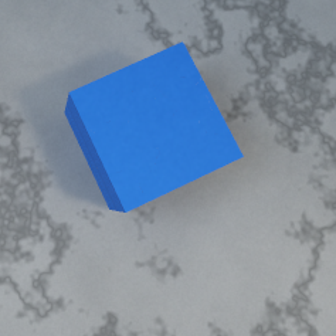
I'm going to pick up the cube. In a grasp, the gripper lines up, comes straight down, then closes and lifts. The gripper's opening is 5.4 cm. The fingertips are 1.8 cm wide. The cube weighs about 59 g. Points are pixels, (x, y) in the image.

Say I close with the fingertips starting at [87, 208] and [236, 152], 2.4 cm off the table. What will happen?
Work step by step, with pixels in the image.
Way in: clear.
The fingers overlap it by 1.6 cm from their tips.
Width at the pads: 4.0 cm
Once gripped, the pads press on it head-on.
Weight: about 59 g
Center of mass: [143, 132], 1.7 cm horizontally from the middle of where it's gripped
The pads can hold that.
Answer: It's held firmly, and lifts cleanly.
